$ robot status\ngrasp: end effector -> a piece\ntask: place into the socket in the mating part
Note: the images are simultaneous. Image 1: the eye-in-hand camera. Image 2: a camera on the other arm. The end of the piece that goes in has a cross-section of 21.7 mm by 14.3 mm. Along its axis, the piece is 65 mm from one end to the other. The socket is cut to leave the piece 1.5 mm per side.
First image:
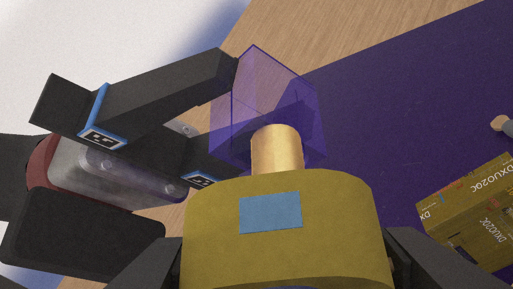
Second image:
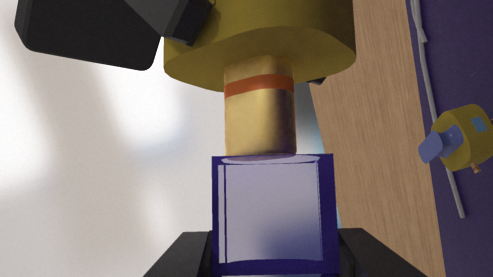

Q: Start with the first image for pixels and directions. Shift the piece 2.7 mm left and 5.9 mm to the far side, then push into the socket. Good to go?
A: No. Twist the piece 38° counterclockwise, as seen from its rear end. Then make that move, and push it straight in.

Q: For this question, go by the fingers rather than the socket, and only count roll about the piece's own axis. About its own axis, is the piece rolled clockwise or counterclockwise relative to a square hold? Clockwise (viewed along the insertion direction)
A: Counterclockwise
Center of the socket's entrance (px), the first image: (268, 155)
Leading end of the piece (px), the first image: (277, 146)
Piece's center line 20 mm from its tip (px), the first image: (282, 207)
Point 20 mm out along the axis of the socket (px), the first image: (272, 213)
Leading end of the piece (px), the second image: (260, 157)
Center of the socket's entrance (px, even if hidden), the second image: (269, 159)
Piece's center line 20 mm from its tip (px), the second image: (258, 89)
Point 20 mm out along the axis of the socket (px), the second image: (267, 87)
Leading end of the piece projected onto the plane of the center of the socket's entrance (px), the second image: (260, 162)
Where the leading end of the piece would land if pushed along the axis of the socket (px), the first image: (276, 142)
